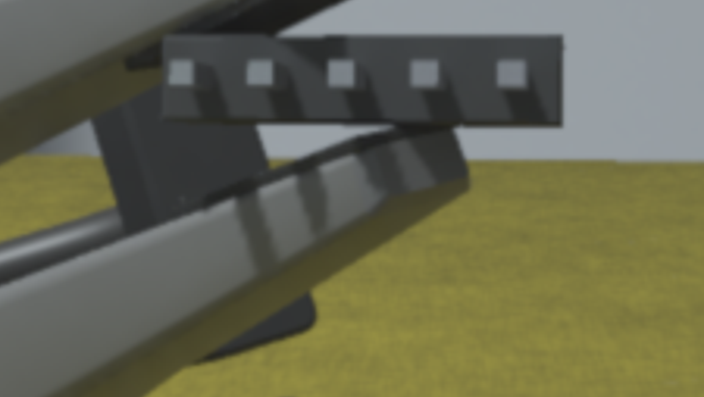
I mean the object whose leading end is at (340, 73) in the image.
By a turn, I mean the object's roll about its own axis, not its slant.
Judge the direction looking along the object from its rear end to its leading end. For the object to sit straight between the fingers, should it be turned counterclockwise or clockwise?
Clockwise
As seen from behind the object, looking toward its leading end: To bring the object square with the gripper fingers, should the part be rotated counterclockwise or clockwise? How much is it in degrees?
Clockwise, 20 deg
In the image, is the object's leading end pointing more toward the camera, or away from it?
Toward
